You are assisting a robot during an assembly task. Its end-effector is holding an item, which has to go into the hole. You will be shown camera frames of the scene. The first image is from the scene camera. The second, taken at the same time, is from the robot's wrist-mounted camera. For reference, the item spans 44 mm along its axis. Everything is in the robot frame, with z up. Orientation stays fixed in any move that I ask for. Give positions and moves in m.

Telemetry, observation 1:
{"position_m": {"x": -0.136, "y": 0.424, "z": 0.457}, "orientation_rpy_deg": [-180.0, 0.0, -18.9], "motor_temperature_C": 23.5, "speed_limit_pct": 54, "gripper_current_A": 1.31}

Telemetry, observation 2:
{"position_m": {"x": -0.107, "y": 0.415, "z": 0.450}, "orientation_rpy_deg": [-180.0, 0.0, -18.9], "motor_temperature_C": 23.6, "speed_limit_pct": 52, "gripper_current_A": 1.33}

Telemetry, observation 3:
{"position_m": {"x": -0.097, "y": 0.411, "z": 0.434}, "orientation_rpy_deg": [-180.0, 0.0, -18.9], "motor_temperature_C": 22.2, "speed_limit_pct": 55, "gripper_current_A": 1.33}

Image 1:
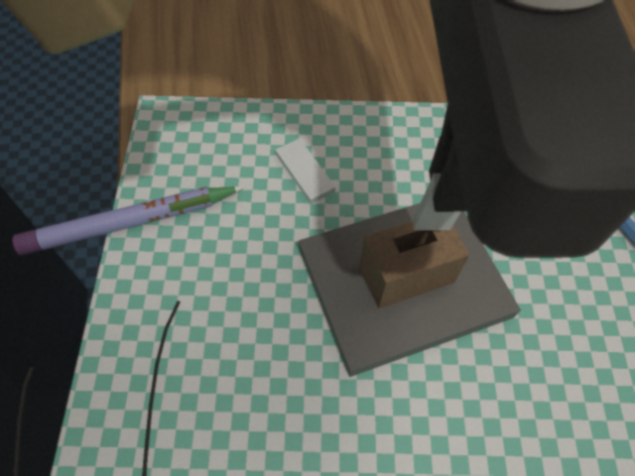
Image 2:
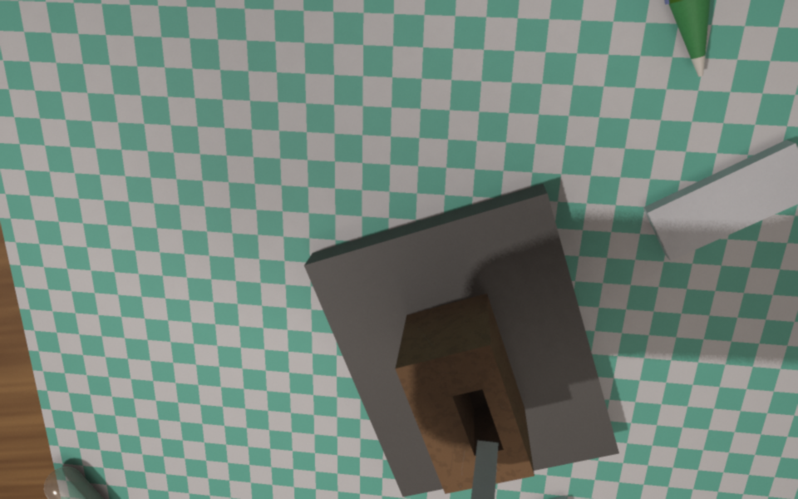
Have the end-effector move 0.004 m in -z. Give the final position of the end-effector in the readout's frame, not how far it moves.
{"x": -0.097, "y": 0.411, "z": 0.430}

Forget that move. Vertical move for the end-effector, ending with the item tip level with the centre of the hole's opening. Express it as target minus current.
{"x": 0.000, "y": 0.000, "z": -0.011}

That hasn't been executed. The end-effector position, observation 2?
{"x": -0.107, "y": 0.415, "z": 0.450}

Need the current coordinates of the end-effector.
{"x": -0.097, "y": 0.411, "z": 0.434}
